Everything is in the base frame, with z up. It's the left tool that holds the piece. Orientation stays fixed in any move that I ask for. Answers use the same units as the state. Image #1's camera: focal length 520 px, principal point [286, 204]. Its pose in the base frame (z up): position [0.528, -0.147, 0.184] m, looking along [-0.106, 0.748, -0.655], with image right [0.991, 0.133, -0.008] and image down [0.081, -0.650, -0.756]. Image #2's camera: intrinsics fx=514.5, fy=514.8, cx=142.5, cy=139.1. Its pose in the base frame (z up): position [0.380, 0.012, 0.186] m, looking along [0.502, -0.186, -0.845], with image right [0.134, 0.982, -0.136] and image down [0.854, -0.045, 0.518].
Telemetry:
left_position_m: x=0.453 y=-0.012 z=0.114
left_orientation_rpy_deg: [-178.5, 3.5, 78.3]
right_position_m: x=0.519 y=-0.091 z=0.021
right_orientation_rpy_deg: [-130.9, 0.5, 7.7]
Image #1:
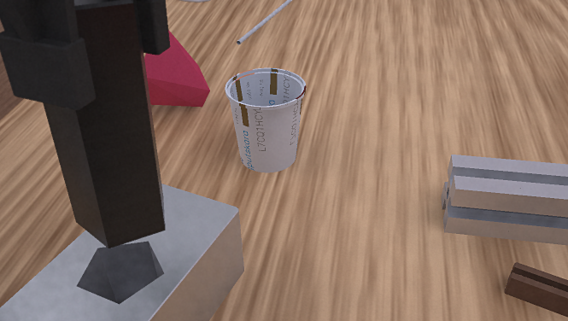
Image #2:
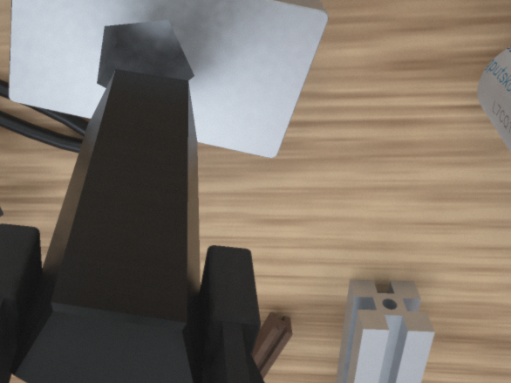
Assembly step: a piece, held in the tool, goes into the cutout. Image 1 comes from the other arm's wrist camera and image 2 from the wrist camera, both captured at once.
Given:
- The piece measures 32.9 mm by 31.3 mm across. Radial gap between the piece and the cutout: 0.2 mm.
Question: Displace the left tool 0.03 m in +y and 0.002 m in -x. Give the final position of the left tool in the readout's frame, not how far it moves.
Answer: x=0.451 y=0.018 z=0.114

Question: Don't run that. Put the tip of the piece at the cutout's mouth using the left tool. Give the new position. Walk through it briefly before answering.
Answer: Now at x=0.453 y=-0.012 z=0.114
Move by x=-0.006 y=-0.004 z=-0.025
x: 0.453 - 0.006 = 0.447
y: -0.012 - 0.004 = -0.016
z: 0.114 - 0.025 = 0.089
=> x=0.447 y=-0.016 z=0.089
